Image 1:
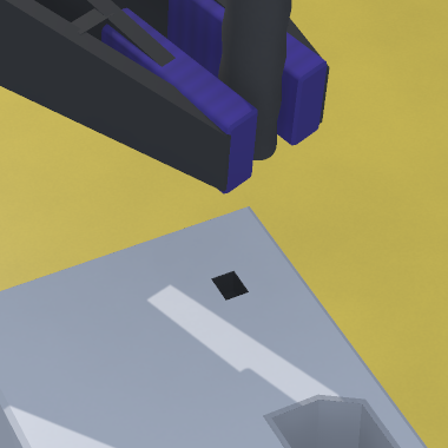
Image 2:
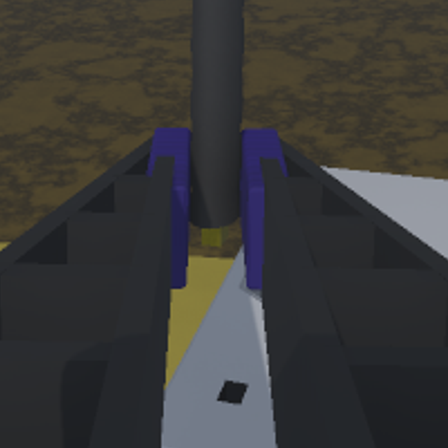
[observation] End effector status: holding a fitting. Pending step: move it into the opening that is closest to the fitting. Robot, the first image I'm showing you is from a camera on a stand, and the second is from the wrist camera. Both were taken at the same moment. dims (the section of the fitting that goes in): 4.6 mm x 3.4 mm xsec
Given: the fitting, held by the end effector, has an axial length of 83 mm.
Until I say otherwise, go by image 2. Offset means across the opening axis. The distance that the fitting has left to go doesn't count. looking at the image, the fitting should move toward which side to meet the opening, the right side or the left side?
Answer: the right side

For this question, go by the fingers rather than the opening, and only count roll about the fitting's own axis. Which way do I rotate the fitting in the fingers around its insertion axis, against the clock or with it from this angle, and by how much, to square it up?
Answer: Against the clock, 16.8°

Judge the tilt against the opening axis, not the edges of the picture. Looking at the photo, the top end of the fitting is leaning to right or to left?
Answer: right

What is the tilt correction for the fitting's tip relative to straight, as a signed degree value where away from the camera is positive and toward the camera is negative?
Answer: +6.8°

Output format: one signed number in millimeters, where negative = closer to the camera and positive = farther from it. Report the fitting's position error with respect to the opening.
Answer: 0.8

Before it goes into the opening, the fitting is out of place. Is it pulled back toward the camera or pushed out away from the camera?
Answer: Pushed out
